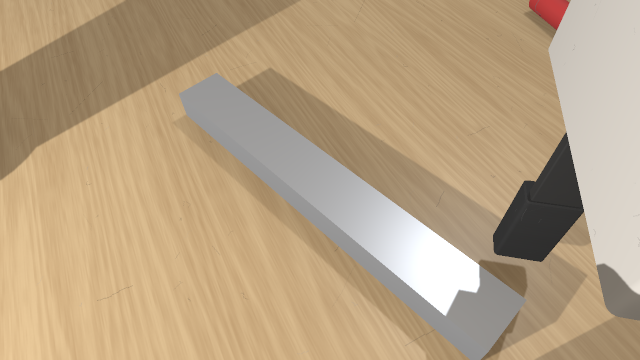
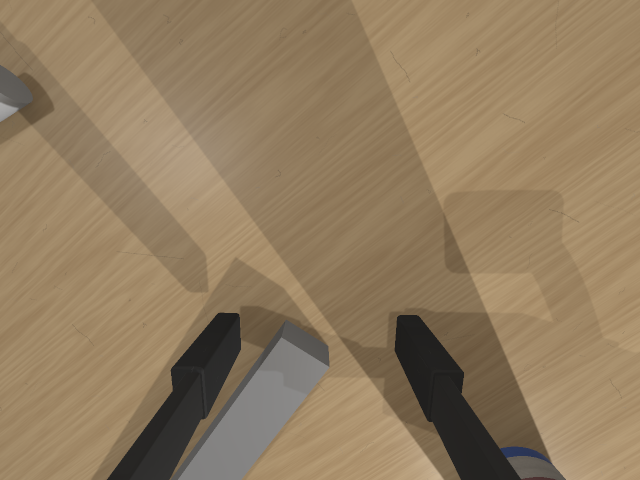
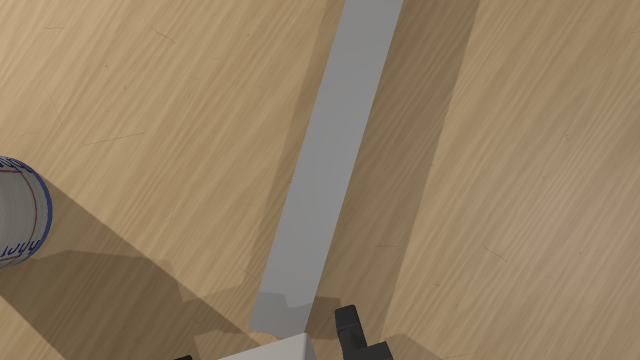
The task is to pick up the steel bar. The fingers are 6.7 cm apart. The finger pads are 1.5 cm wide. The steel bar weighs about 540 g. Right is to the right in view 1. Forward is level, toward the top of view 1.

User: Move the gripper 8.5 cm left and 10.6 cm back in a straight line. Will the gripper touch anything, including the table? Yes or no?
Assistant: Yes
